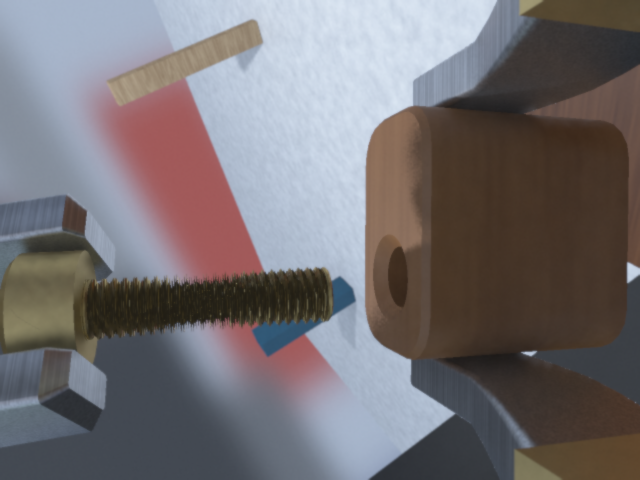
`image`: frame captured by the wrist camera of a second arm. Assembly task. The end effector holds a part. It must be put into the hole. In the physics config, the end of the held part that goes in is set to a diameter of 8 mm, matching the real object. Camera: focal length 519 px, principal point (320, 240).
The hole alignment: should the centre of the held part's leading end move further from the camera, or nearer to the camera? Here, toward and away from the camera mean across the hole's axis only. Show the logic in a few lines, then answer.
Leading end at (326, 293), hole at (389, 276)
Gap along the axis ≈ 8.0 mm
Pushed straight in, it lands at (379, 292)
Its miss has a component of 10.1 px further from the camera
Scale that way ≈ 2.76 px/mm
Offset = 10.1 / 2.76 = 3.7 mm
So: Nearer

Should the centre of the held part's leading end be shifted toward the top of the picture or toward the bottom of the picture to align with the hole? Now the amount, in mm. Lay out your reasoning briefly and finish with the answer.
Leading end at (326, 293), hole at (389, 276)
Gap along the axis ≈ 8.0 mm
Pushed straight in, it lands at (379, 292)
Its miss has a component of 15.2 px toward the bottom of the picture
Scale that way ≈ 7.03 px/mm
Offset = 15.2 / 7.03 = 2.2 mm
So: Up, 2.2 mm

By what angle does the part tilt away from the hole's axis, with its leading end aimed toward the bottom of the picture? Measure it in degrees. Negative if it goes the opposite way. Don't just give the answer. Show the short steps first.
Leading end at (326, 293)
30 mm back along its center line: (100, 308)
If it were straight, that would be at (98, 300)
The difference has a component of 8.7 px toward the bottom of the picture
At about 7.92 px/mm, that's 8.7 / 7.92 = 1.1 mm
Its rear end leans asin(1.1 / 30) = 2° that way, so its leading end points toward the top of the picture
So: -2

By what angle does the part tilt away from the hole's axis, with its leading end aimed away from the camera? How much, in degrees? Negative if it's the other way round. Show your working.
Leading end at (326, 293)
30 mm back along its center line: (100, 308)
If it were straight, that would be at (98, 300)
The difference has a component of 1.7 px further from the camera
At about 1.05 px/mm, that's 1.7 / 1.05 = 1.6 mm
Its rear end leans asin(1.6 / 30) = 3° that way, so its leading end points nearer to the camera
So: -3
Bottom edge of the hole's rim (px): (390, 307)
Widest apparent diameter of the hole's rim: 61 px
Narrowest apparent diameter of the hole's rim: 25 px
